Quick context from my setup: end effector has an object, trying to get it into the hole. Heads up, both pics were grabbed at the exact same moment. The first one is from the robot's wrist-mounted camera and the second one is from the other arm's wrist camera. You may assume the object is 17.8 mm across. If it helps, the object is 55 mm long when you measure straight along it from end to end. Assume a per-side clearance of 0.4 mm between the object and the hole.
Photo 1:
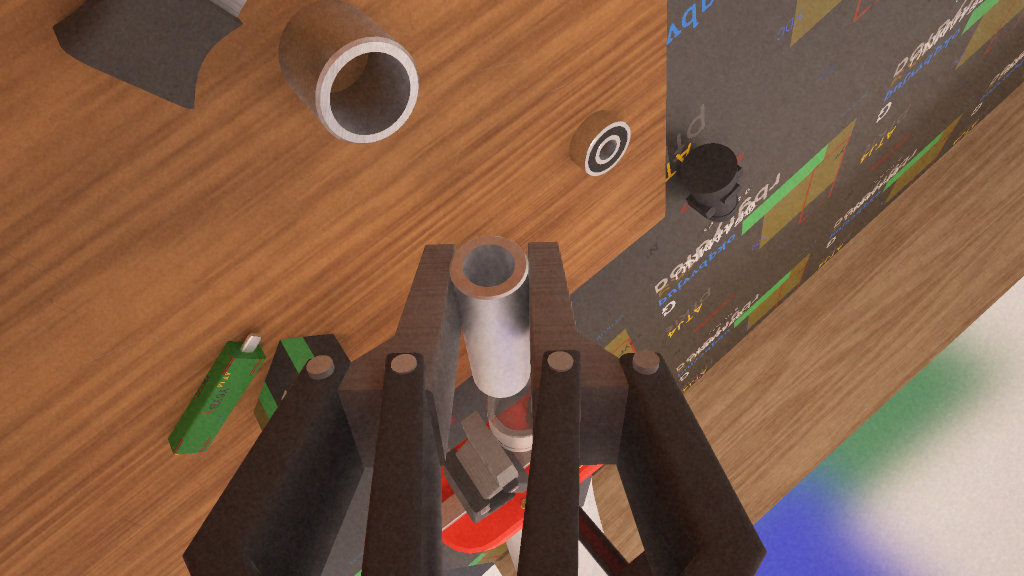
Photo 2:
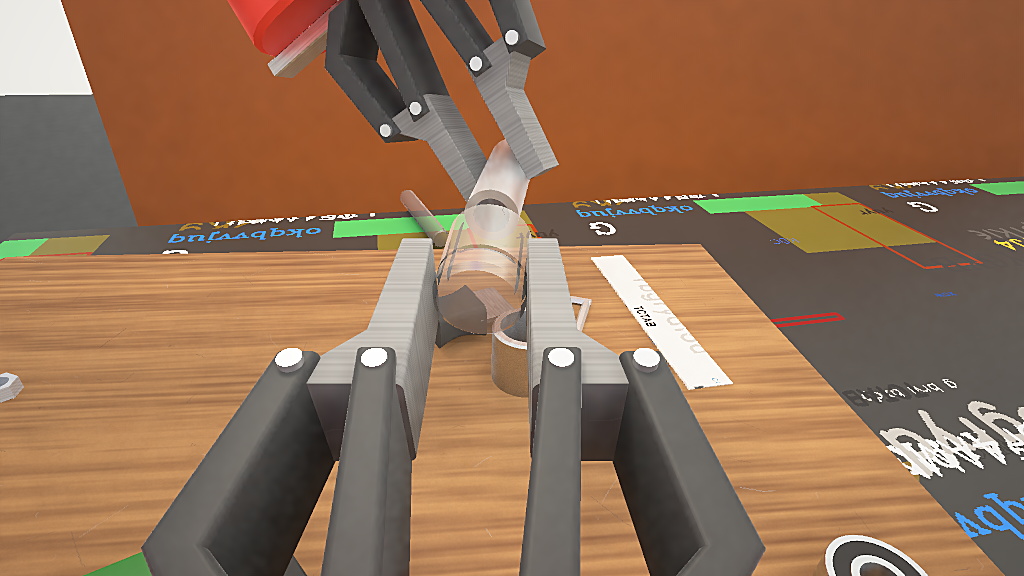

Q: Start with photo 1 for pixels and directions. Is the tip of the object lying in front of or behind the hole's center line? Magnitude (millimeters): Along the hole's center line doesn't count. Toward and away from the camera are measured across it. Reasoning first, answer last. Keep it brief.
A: Photo 1: tip at x=501, y=370, hole at x=519, y=403
Photo 2: tip at x=491, y=215, hole at x=490, y=239
Let g be the gap along the axis, d the offset away from photo 1's camera, and s the offset to the right in photo 1
s ≈ -5.9 mm
In photo 1 it looks 9.6 mm out along the axis: 0.26 g + 0.96 d + 0.06 s = 9.6
In photo 2 it looks 7.6 mm out along the axis: 0.57 g - 0.58 d + 0.59 s = 7.6
Solving: g = 23.5 mm, d = 4.0 mm
=> 4.0 mm behind

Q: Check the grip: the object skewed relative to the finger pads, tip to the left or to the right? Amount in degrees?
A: 0 deg

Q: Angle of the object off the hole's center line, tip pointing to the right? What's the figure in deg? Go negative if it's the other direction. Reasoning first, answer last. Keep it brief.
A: Tip at x=501, y=370
50 mm back along its center line: x=490, y=277
If it were straight, that would be at x=496, y=300
The difference has a component of 6.8 px to the left
At about 4.41 px/mm, that's 6.8 / 4.41 = 1.5 mm
Its rear end leans asin(1.5 / 50) = 2° that way, so its tip points to the right
=> 2

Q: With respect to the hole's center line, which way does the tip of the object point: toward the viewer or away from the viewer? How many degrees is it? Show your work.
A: Tip at x=501, y=370
50 mm back along its center line: x=490, y=277
If it were straight, that would be at x=496, y=300
The difference has a component of 23.9 px away from the viewer
At about 3.93 px/mm, that's 23.9 / 3.93 = 6.1 mm
Its rear end leans asin(6.1 / 50) = 7° that way, so its tip points toward the viewer
=> 7 deg toward

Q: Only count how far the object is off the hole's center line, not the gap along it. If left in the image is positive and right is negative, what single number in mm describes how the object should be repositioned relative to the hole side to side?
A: -5.9 mm

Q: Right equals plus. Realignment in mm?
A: 5.9 mm
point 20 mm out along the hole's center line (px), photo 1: x=520, y=386
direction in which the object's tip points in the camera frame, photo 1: [0.03, 0.56, 0.83]
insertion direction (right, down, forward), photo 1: [0.00, 0.45, 0.89]
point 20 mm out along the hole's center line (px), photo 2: x=497, y=203
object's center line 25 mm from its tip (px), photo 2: x=502, y=186
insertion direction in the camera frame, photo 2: [-0.08, 0.63, -0.77]
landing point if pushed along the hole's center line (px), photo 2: x=482, y=258
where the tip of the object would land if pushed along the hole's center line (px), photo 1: x=502, y=392
